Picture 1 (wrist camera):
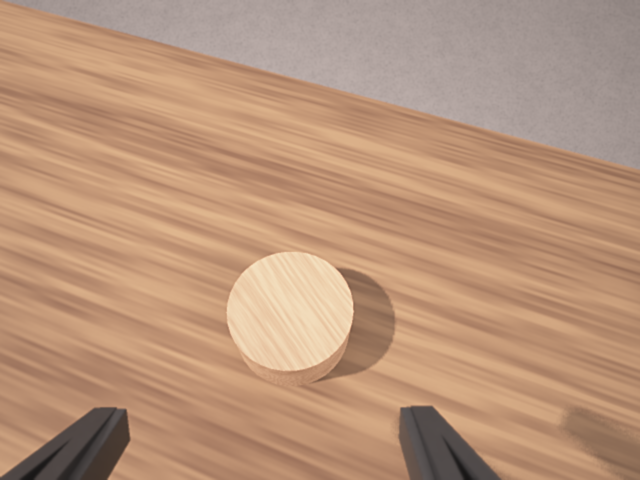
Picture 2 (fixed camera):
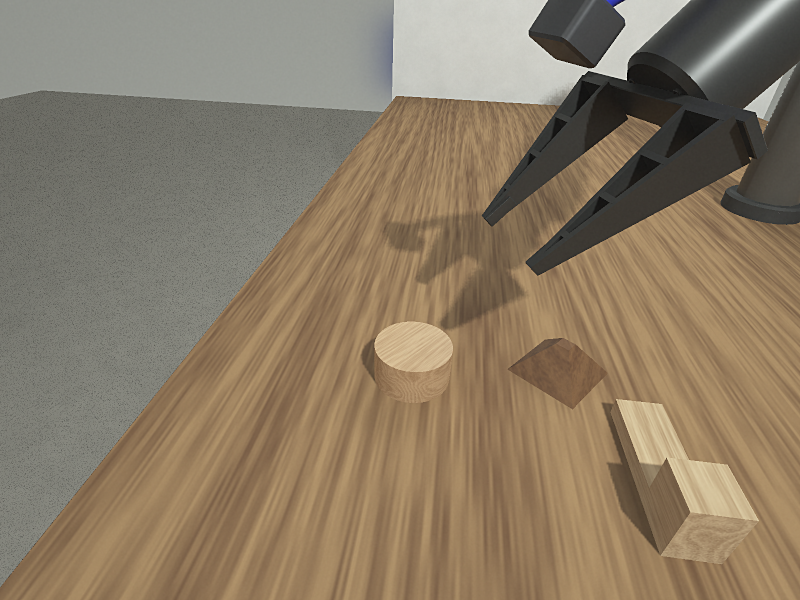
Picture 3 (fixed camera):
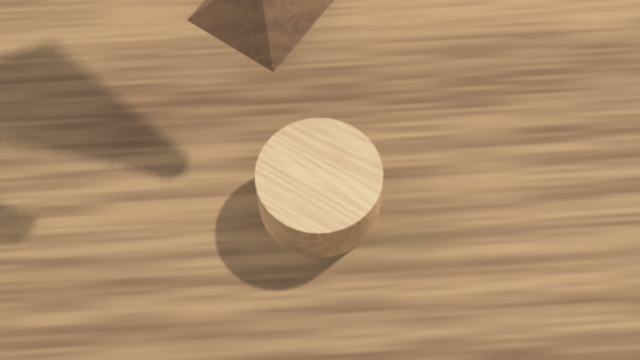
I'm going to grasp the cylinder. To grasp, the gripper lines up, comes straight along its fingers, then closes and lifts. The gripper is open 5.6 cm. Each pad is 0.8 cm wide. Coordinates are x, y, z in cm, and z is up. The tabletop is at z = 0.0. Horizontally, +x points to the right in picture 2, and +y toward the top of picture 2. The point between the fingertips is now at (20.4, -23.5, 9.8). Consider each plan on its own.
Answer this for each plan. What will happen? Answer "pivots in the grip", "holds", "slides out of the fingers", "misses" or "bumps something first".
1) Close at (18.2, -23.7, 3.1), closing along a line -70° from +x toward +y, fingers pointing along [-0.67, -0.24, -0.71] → misses
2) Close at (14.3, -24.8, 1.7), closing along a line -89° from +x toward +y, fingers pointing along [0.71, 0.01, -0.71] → holds
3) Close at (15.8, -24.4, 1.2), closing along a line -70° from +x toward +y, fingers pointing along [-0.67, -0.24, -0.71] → holds
